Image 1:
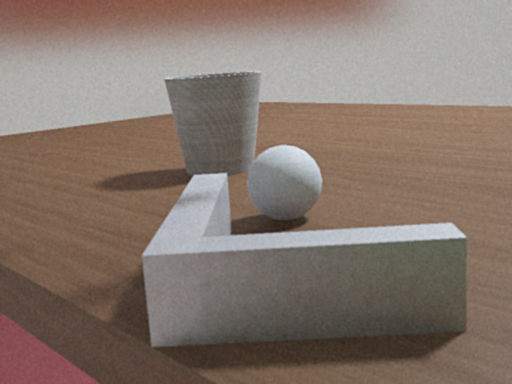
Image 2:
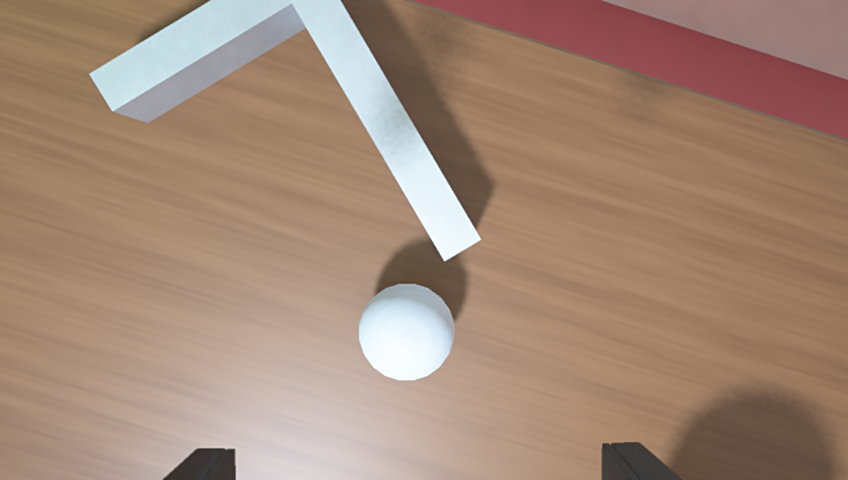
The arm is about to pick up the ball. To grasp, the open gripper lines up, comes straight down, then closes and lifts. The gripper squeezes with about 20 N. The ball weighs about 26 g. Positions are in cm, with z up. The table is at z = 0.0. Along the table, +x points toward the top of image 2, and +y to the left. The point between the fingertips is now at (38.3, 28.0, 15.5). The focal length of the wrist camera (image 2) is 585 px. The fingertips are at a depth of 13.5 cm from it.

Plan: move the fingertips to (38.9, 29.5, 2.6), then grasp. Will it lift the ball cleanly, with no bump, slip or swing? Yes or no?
Yes

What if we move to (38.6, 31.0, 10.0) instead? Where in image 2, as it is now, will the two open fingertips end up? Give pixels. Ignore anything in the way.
(197, 391) and (457, 388)
